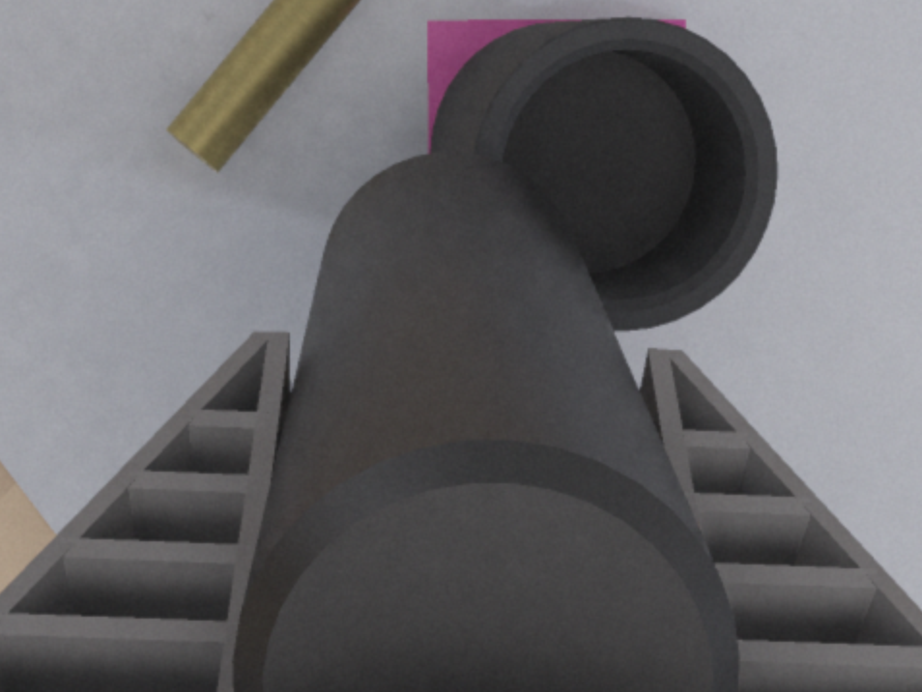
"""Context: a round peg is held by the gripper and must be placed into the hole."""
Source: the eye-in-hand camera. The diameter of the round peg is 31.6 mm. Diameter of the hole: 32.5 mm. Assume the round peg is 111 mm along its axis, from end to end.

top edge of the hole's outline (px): [629, 49]
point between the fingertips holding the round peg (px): [466, 378]
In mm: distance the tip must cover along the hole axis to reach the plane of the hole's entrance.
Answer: Can't tell exactly from nearly end-on: roughly 1 to 25 mm. A side view would help.
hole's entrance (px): [626, 177]
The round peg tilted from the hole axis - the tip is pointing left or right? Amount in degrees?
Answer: 5 deg right
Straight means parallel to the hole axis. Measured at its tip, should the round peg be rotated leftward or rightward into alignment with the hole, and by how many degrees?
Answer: Leftward, 5°
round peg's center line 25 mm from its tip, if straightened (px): [475, 307]
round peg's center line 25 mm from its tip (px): [454, 329]
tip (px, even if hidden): [449, 276]
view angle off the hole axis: 13 deg
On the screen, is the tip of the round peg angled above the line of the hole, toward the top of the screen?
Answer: Yes
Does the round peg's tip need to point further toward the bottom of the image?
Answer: Yes
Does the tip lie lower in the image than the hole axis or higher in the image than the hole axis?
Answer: lower
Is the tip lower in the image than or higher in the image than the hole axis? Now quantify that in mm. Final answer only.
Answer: 11 mm lower
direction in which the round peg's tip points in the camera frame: [-0.03, -0.30, 0.95]
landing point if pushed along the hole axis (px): [440, 266]
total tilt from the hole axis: 8 deg
